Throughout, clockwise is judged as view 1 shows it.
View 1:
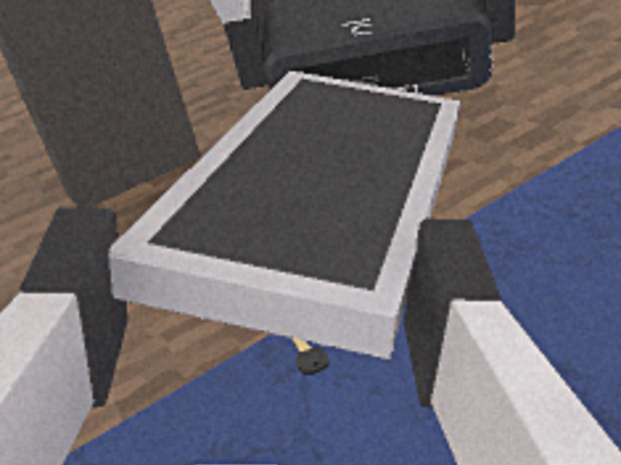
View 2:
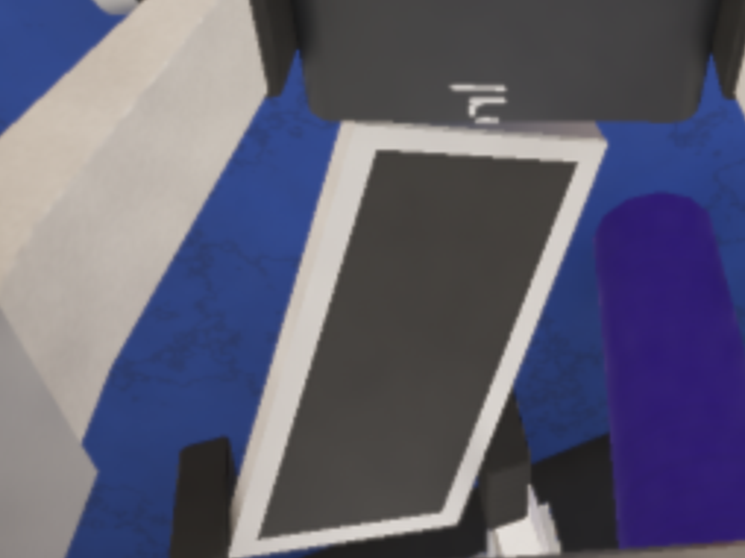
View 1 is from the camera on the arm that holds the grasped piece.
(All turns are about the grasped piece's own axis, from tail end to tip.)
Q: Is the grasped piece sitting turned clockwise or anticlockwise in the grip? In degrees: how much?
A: Clockwise, 2°
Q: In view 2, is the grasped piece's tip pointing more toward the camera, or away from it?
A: Toward
